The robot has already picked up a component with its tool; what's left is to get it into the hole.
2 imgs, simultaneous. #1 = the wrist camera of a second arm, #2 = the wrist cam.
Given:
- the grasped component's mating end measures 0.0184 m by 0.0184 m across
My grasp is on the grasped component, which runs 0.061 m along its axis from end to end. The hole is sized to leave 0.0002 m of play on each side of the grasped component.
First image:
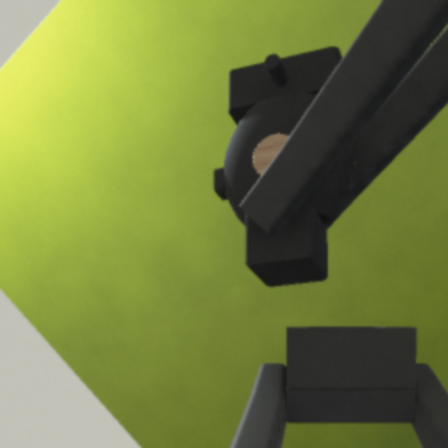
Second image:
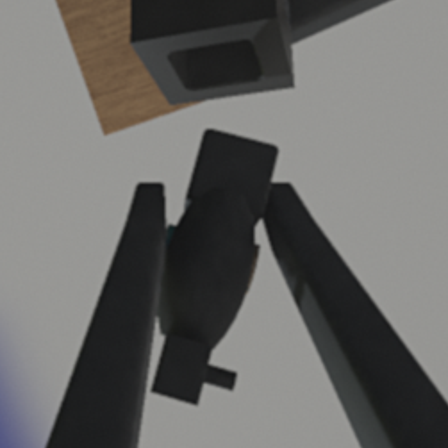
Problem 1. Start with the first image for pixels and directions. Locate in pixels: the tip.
(287, 273)
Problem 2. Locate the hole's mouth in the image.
(345, 326)
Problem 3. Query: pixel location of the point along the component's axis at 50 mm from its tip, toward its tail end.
(286, 106)
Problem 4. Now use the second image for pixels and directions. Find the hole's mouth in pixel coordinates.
(217, 66)
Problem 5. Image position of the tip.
(238, 147)
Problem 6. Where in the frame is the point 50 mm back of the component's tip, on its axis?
(185, 346)
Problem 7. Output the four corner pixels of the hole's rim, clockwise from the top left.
(167, 53), (250, 39), (264, 79), (188, 90)
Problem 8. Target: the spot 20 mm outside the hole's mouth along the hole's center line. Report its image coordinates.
(220, 146)
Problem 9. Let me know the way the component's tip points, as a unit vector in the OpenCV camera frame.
[0.27, -0.94, 0.21]
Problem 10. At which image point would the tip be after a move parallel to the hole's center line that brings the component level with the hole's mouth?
(236, 95)
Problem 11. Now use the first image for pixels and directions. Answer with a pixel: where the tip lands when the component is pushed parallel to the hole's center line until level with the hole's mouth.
(287, 326)
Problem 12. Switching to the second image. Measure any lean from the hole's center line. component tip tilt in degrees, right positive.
16.4
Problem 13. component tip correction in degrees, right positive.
-16.4
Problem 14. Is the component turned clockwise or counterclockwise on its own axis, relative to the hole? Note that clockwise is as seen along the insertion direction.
clockwise
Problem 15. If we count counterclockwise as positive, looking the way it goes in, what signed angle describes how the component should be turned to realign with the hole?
17.6°
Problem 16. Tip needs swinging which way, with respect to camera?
Away from the camera.
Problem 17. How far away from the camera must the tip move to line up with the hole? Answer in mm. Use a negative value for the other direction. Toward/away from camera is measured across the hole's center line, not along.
-15
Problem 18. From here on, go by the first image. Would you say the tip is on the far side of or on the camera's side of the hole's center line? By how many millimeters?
camera's side, 2 mm
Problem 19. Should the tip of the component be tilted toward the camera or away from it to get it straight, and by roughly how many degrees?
Away from the camera, 16.7°
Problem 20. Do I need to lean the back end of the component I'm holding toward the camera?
Yes.
